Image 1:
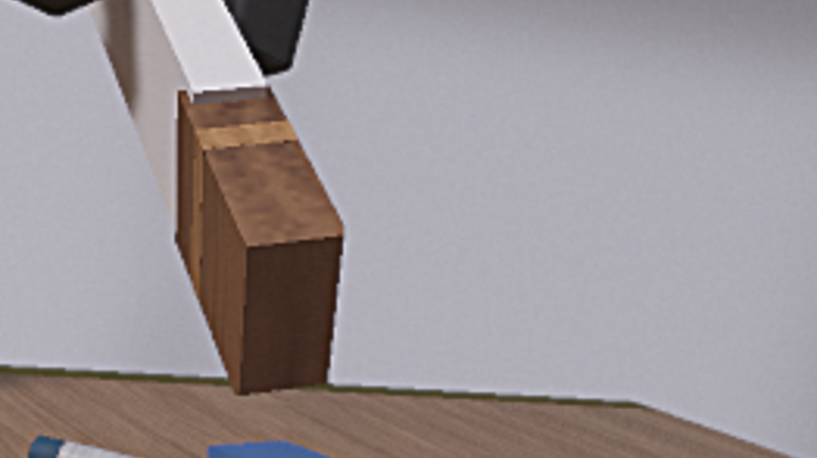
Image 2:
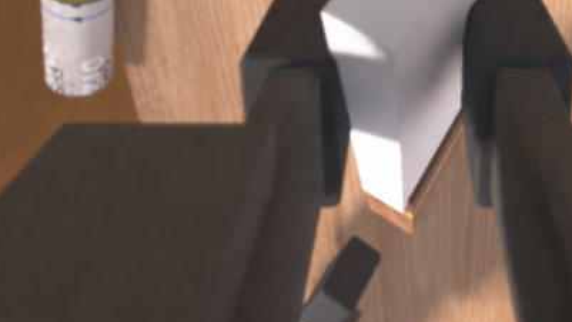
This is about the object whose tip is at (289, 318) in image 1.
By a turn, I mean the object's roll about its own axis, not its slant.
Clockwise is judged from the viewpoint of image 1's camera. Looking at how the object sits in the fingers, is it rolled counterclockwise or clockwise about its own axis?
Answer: counterclockwise
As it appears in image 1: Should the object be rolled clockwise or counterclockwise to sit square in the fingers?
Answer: clockwise
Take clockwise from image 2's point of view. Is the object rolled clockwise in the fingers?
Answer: yes
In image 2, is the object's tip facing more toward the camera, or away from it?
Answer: away
